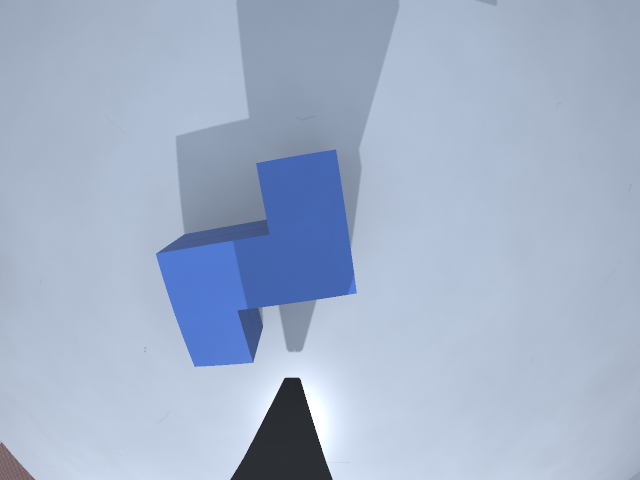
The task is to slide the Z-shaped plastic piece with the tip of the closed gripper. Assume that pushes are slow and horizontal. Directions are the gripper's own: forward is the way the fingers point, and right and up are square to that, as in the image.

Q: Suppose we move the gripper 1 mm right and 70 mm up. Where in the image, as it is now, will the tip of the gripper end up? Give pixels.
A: (290, 248)

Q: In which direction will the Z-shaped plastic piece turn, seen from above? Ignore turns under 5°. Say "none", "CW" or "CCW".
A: CCW
